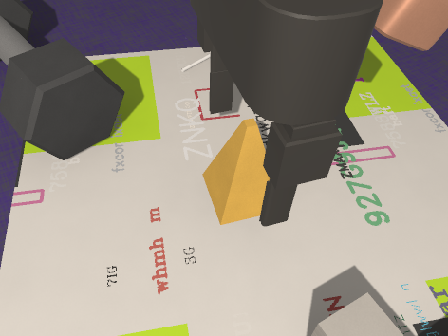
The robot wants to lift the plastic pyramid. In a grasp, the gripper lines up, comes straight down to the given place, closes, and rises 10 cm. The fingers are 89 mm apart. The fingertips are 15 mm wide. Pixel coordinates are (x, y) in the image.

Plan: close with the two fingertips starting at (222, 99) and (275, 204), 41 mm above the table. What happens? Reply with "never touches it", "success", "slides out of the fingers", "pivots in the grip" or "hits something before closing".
success
